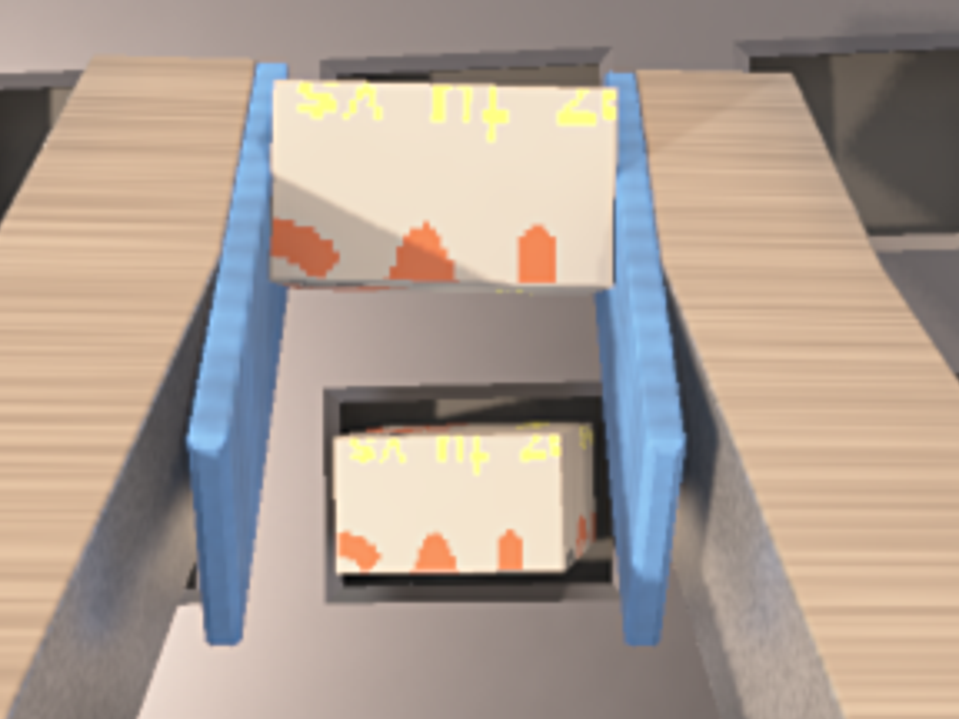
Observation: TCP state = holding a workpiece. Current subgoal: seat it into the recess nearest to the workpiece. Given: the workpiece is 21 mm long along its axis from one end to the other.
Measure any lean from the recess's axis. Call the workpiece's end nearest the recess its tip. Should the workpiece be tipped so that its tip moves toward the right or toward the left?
Its tip should move toward the right.
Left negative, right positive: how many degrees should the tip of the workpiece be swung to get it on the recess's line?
11°
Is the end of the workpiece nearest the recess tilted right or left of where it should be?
left
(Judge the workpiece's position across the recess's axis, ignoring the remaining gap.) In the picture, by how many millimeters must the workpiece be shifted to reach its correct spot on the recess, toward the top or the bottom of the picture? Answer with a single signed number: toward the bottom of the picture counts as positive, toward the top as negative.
-7.5 mm
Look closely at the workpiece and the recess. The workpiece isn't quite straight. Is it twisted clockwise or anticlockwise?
clockwise
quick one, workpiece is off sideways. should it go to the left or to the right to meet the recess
to the left
